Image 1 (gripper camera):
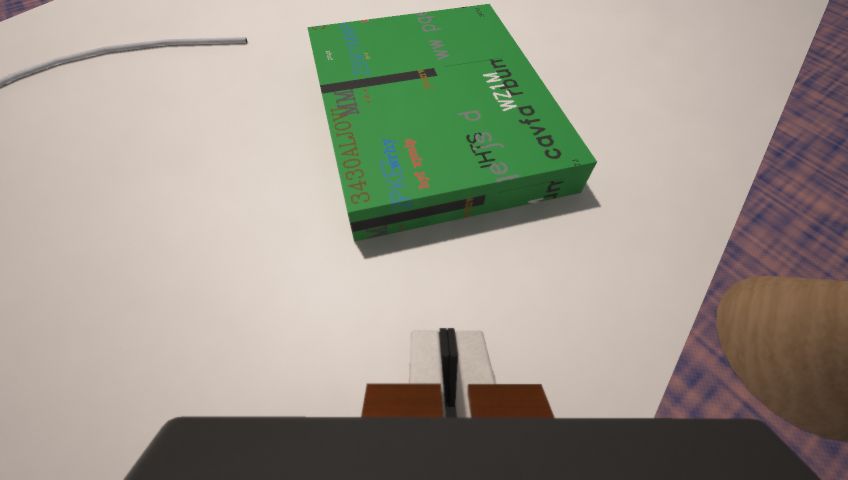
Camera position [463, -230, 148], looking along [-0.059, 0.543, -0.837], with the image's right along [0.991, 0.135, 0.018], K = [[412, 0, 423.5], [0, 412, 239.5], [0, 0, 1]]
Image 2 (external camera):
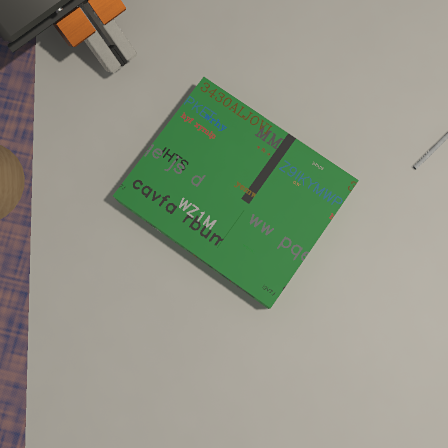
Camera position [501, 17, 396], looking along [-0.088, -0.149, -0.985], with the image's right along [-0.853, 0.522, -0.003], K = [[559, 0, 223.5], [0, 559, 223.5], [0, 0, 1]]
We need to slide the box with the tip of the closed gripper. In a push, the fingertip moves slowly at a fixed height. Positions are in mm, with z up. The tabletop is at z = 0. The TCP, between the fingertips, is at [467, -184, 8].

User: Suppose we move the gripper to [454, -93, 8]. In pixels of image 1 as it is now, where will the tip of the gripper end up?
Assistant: [438, 157]

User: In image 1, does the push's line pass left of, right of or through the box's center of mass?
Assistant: Through it

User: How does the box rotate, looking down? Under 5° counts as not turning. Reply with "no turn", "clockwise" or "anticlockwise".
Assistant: no turn
